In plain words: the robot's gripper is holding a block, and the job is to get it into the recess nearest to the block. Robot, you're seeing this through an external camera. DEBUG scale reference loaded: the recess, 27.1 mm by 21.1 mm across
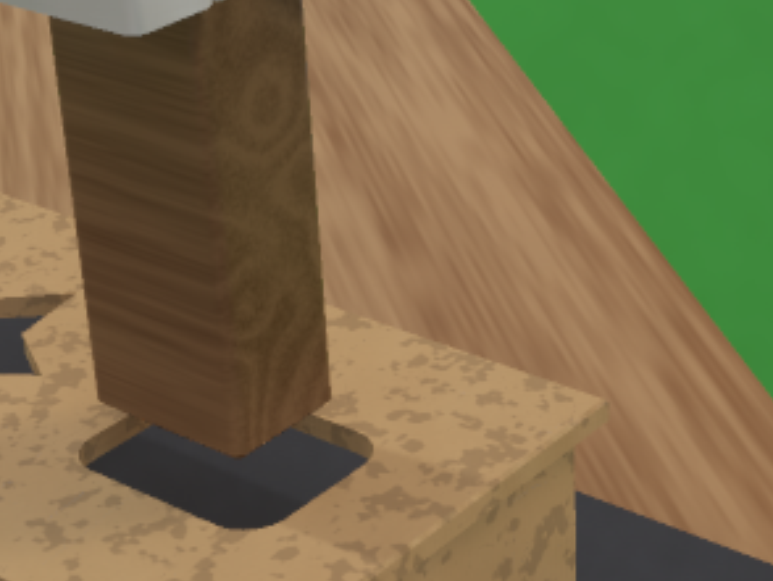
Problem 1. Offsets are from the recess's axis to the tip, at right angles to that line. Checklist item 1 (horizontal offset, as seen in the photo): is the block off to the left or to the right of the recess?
Left

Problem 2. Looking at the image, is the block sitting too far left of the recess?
Yes
